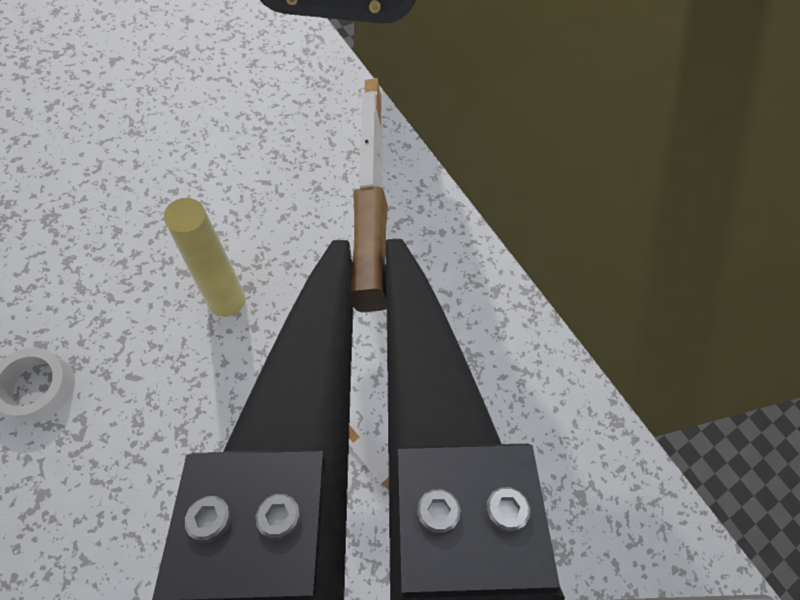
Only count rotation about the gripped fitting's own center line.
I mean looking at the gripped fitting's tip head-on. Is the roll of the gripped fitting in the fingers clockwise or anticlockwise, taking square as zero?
clockwise
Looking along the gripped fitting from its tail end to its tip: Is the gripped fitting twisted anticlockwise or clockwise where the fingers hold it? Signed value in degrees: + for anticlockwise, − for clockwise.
9.7
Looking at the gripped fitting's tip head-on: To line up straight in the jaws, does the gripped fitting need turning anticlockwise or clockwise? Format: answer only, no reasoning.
anticlockwise
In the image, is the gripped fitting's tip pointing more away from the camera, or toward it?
away
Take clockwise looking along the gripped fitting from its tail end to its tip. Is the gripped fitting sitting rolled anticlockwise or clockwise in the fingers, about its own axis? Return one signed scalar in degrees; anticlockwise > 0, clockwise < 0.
9.7
